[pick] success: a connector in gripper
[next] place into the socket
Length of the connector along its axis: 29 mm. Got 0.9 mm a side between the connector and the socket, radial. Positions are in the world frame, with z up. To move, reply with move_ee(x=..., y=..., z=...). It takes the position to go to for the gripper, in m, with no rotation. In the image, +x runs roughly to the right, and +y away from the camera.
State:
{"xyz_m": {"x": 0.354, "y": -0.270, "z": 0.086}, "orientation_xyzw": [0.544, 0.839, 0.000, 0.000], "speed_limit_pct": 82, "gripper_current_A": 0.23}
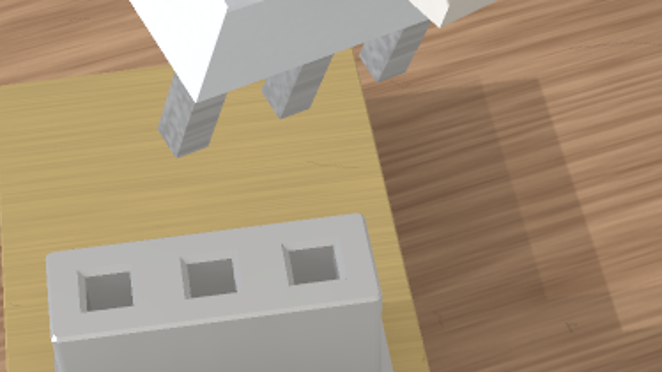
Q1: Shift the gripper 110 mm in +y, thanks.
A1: move_ee(x=0.354, y=-0.160, z=0.086)

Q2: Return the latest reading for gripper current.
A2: 0.23 A
